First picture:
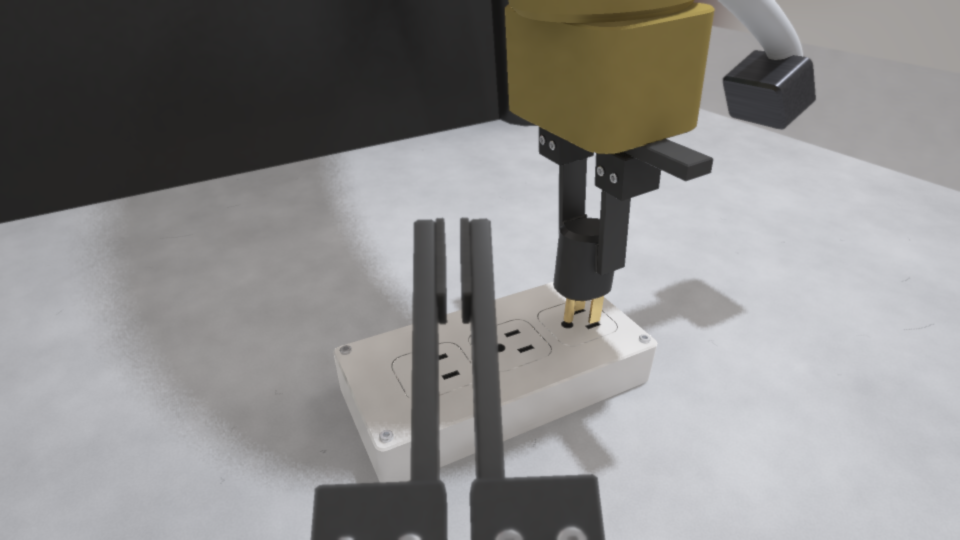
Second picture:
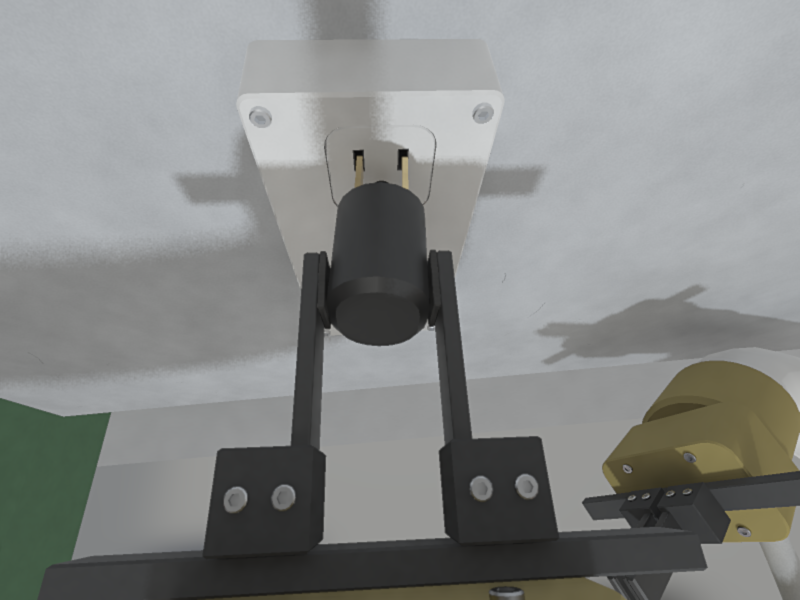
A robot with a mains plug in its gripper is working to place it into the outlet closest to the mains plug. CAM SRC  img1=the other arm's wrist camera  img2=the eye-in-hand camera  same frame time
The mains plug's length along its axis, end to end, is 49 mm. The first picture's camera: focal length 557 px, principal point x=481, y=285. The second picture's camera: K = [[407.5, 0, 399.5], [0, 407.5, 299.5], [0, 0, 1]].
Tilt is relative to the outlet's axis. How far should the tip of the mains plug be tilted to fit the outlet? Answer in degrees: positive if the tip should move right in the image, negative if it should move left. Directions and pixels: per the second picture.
-4°
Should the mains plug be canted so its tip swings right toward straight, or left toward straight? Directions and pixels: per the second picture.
Left
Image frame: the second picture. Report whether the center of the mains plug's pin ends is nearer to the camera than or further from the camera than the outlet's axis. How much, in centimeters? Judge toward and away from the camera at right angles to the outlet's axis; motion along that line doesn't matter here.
0.01 cm further
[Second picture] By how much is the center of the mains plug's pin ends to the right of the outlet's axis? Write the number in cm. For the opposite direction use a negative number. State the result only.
0.04
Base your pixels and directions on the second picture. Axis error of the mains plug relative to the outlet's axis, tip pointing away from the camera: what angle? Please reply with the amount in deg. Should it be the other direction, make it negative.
4
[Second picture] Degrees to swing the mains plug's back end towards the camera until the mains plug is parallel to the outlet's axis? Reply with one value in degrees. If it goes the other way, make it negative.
-4
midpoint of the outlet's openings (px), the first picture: x=577, y=321
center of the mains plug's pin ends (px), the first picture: x=577, y=318
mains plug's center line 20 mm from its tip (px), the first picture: x=582, y=282
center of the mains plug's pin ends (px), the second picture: x=382, y=179
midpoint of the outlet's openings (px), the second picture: x=381, y=173
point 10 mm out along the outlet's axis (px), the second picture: x=382, y=198
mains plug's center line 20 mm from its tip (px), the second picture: x=381, y=229
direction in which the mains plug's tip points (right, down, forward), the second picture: [0.00, -0.83, 0.55]
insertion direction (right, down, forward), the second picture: [-0.07, -0.87, 0.49]
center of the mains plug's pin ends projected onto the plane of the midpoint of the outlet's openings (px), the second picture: x=382, y=173
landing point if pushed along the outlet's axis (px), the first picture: x=577, y=321
